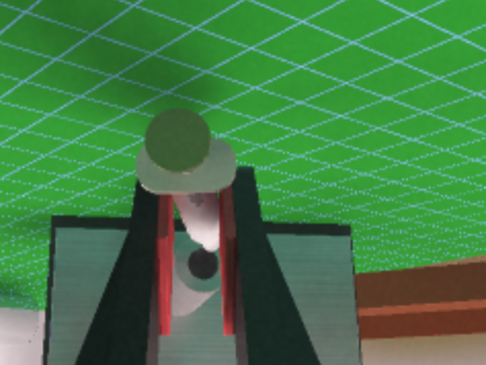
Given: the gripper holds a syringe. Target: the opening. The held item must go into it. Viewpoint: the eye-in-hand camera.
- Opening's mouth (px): (203, 263)
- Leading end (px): (211, 242)
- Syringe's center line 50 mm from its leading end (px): (196, 198)
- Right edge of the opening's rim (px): (218, 264)
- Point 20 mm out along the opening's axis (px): (215, 249)
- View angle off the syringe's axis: 12°
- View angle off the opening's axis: 14°
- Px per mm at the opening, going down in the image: 3.4
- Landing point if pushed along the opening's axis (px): (204, 251)
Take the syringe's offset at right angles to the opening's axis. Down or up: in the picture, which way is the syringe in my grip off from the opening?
up
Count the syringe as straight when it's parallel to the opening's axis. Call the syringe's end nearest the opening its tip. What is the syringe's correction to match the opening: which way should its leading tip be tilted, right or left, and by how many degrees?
Left, 13 degrees
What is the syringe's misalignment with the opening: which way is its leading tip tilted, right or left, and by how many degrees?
Right, 13 degrees
